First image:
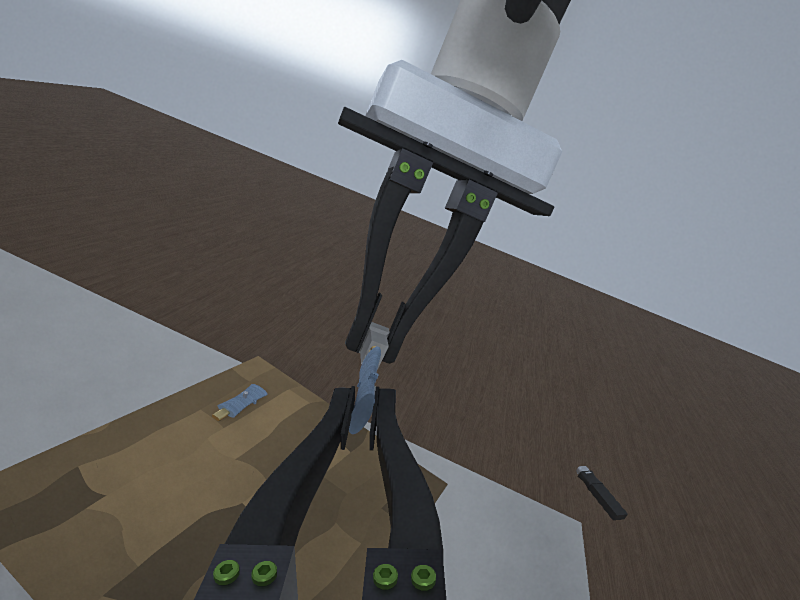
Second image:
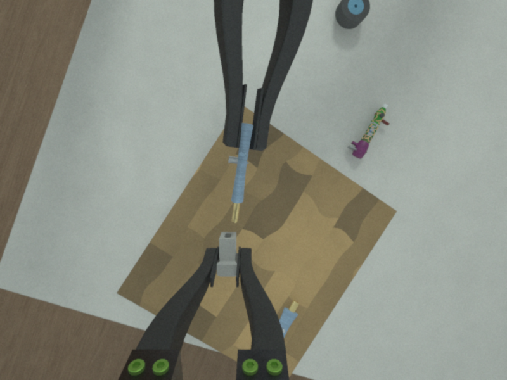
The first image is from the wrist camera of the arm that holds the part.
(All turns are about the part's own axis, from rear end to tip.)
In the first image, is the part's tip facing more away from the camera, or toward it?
Away
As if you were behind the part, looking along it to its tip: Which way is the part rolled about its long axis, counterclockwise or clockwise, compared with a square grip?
Clockwise
